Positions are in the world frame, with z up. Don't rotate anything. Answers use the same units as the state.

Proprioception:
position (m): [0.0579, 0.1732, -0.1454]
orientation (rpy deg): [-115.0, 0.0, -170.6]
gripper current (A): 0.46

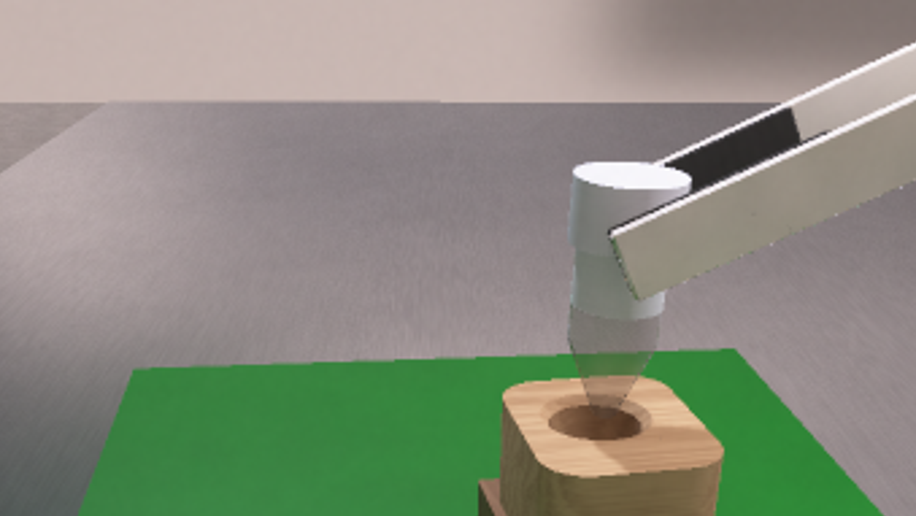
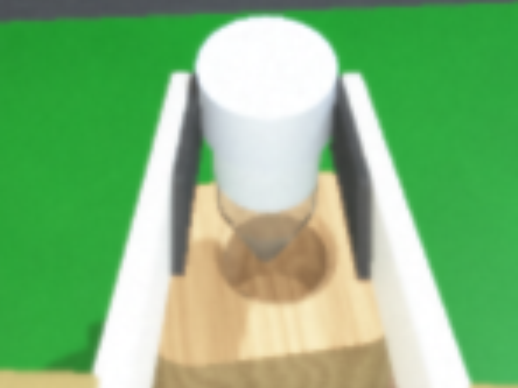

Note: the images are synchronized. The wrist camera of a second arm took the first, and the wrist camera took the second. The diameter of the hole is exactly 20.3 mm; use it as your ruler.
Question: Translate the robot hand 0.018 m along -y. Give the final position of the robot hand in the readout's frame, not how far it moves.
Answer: [0.0579, 0.1552, -0.1454]
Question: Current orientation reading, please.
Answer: [-115.0, 0.0, -170.6]
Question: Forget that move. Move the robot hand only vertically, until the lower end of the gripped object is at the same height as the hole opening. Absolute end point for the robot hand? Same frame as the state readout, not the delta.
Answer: [0.0579, 0.1732, -0.1468]
